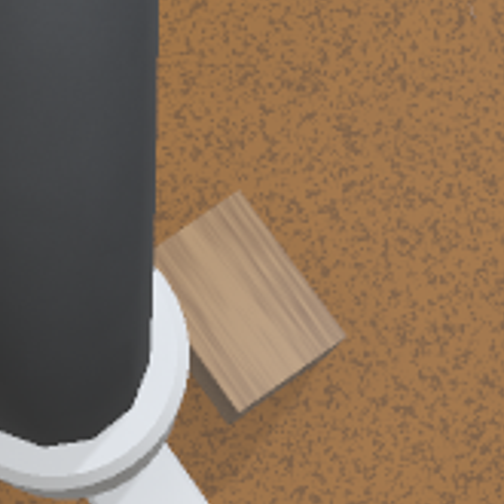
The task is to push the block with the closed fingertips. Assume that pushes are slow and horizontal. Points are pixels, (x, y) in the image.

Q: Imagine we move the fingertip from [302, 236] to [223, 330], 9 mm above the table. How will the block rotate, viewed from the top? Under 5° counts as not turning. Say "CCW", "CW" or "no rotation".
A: no rotation
